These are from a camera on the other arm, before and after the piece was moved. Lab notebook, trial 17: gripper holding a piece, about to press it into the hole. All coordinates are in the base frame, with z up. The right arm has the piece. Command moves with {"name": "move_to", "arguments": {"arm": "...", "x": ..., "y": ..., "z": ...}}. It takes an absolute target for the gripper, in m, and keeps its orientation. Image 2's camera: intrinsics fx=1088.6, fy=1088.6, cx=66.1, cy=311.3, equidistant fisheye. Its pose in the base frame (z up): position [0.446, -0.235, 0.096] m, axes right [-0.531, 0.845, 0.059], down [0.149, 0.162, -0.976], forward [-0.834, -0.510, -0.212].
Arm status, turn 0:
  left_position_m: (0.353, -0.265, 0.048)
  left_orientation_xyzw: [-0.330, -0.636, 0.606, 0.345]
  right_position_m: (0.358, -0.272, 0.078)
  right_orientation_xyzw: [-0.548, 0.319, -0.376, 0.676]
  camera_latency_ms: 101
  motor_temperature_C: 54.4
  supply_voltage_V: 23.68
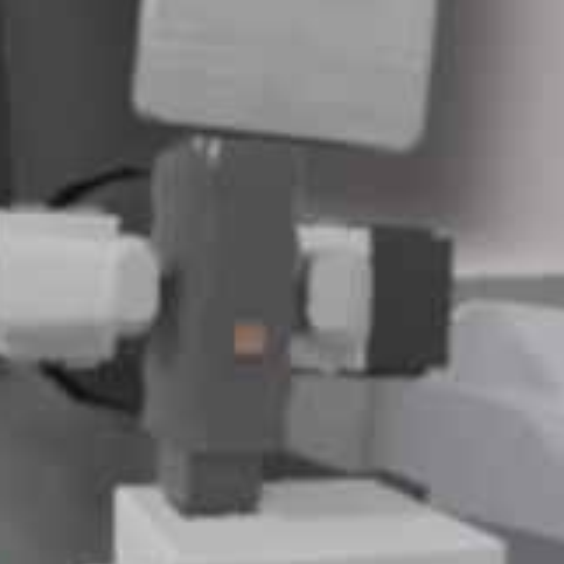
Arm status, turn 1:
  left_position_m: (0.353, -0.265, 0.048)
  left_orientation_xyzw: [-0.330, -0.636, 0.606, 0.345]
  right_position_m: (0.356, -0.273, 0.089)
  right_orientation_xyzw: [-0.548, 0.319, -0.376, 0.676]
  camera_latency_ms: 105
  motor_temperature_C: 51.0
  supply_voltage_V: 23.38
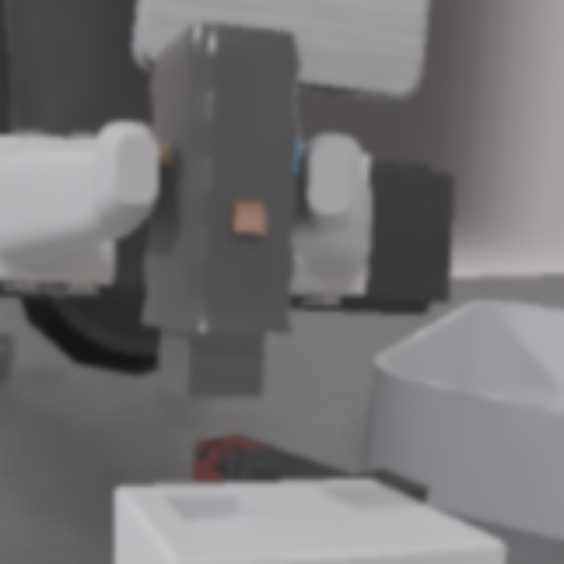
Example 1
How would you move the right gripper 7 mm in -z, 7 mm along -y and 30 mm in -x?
{"name": "move_to", "arguments": {"arm": "right", "x": 0.326, "y": -0.280, "z": 0.082}}

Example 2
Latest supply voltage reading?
23.38 V
